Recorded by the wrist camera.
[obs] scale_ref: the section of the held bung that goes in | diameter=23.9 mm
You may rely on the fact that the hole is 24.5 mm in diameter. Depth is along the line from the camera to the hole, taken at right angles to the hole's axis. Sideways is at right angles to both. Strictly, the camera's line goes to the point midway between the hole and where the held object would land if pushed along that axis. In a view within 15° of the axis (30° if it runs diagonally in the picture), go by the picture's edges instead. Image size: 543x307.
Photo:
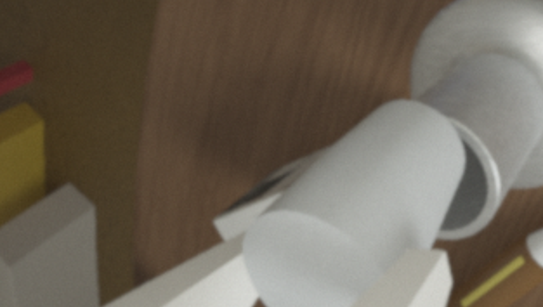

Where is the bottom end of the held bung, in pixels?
(413, 150)
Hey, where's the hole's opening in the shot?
(432, 179)
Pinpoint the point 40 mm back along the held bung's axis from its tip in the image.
(320, 280)
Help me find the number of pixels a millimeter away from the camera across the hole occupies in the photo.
3.9
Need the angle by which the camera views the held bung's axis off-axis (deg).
36°
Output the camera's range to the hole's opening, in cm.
13.9 cm
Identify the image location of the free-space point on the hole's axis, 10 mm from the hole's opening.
(413, 201)
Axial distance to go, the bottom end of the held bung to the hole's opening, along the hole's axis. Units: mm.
5.9 mm
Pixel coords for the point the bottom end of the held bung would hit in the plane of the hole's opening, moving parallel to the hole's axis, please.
(424, 138)
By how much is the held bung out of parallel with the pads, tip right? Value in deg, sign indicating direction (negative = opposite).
-2
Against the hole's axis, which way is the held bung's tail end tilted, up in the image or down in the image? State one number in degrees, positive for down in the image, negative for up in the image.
4
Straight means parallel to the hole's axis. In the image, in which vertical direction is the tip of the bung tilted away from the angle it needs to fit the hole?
Up
